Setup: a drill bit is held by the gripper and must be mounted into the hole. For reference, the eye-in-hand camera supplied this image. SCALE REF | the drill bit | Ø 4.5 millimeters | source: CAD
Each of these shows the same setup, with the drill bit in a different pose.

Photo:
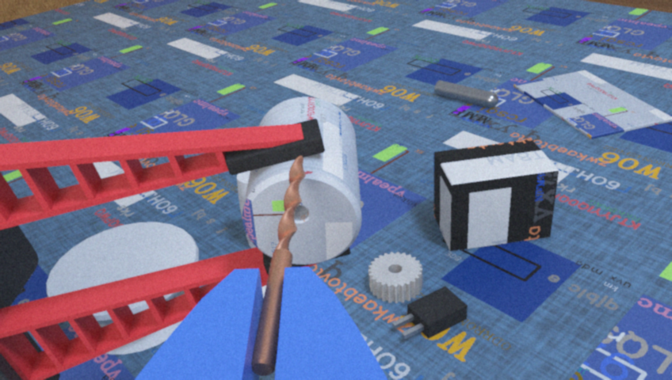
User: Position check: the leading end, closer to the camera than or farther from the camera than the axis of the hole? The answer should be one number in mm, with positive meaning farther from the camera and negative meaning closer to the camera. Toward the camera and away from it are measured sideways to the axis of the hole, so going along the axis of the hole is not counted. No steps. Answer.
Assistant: -17.8
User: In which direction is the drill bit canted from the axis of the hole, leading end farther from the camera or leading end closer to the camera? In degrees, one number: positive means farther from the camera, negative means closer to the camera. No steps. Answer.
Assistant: 0
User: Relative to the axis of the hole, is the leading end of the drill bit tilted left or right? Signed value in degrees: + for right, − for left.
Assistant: 3
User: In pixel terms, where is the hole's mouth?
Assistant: (298, 214)

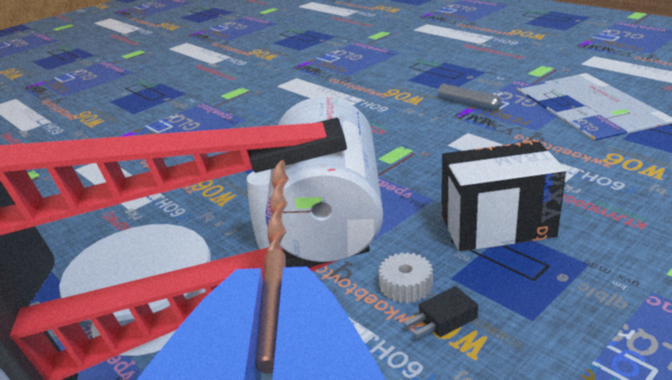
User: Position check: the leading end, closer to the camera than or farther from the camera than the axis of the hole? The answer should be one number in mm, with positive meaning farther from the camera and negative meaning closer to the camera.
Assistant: -16.3
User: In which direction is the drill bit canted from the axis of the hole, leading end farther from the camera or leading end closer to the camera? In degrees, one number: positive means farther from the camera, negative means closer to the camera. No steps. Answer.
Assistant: 1
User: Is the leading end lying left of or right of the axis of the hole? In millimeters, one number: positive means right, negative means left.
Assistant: -11.8
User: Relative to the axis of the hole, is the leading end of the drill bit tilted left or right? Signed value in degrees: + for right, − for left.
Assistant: -1
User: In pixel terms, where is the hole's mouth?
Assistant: (321, 211)

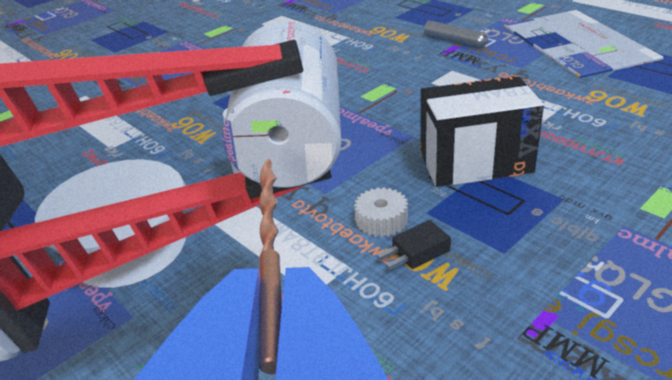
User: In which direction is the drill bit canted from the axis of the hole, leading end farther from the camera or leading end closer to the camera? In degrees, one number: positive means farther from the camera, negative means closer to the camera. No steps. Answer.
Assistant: 6
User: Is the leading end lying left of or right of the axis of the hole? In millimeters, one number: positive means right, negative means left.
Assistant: -2.0
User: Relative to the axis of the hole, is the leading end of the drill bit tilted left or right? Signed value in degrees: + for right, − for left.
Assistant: -4
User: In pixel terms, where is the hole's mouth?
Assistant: (278, 135)

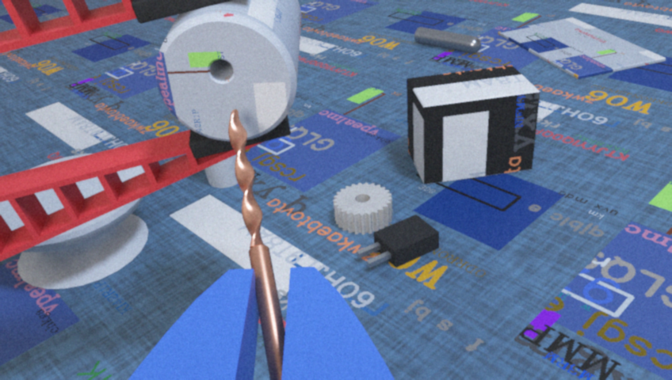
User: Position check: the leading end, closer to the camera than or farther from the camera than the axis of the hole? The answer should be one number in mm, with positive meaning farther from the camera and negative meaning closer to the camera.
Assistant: 7.9
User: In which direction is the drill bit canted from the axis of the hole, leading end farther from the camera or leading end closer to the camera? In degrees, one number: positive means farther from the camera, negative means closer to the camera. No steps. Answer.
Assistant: -17
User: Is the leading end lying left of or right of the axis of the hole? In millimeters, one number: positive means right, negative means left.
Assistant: 5.8
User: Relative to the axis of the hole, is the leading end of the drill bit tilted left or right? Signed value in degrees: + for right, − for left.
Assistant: -18
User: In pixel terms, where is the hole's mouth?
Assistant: (221, 71)
